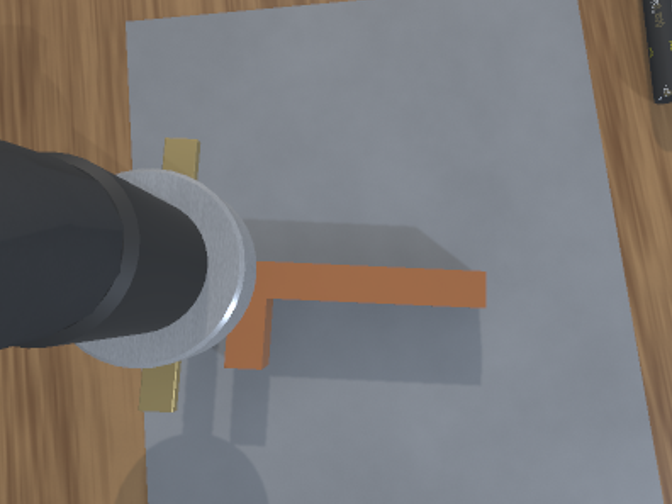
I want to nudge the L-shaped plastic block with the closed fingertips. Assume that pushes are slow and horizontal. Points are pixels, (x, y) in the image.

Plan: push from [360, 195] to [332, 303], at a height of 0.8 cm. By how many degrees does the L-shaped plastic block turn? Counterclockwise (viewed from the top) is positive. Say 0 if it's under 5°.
0
